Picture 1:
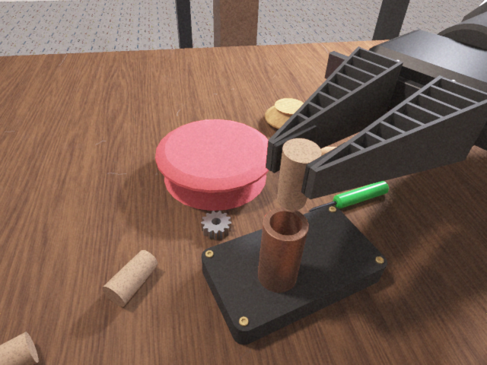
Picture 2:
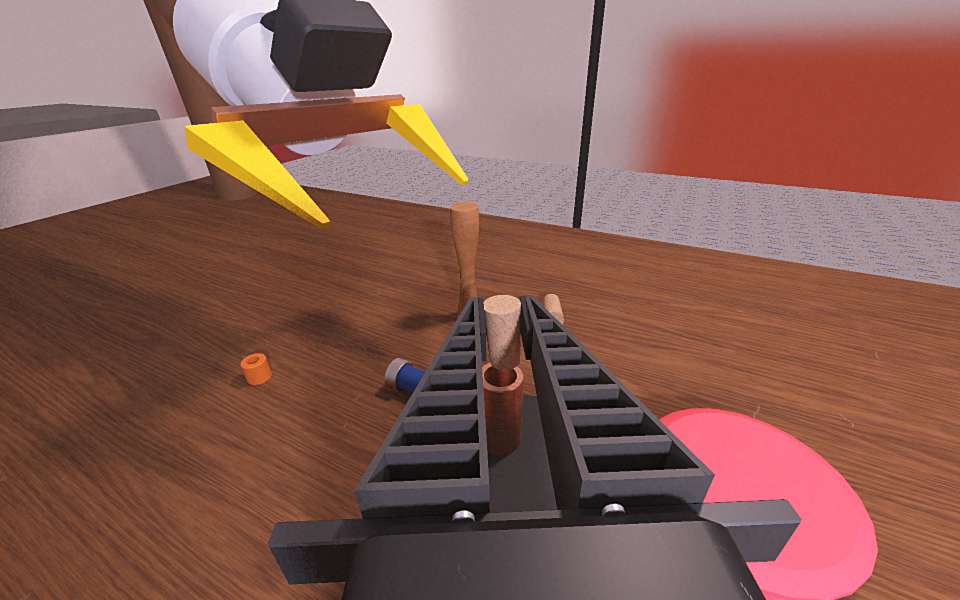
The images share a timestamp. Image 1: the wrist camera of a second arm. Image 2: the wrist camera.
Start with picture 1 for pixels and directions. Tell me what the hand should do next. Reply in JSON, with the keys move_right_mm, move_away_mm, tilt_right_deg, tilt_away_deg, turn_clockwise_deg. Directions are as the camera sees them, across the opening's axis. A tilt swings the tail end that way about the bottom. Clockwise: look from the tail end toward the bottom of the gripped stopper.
{"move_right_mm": -0.8, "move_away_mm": -4.3, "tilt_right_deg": -2, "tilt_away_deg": 3, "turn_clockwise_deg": 0}
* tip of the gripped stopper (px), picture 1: (291, 199)
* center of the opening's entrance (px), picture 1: (285, 222)
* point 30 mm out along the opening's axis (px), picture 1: (293, 179)
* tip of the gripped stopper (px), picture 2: (505, 360)
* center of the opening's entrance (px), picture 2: (500, 375)
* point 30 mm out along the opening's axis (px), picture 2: (500, 327)
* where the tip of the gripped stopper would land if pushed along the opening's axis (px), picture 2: (504, 380)
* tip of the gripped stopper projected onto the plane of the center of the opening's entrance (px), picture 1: (288, 217)

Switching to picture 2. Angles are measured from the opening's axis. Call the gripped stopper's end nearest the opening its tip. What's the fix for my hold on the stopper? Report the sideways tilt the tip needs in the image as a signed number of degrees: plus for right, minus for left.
-3°

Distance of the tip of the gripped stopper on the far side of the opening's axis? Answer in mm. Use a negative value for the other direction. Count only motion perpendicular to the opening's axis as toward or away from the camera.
-4

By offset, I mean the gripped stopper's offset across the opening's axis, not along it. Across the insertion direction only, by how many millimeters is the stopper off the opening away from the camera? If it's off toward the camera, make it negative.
-4 mm
